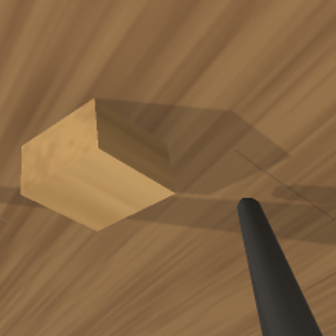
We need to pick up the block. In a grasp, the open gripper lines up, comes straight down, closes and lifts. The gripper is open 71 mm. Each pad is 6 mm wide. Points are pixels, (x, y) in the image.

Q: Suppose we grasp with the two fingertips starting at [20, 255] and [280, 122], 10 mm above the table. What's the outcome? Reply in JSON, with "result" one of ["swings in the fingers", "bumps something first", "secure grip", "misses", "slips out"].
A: {"result": "secure grip"}
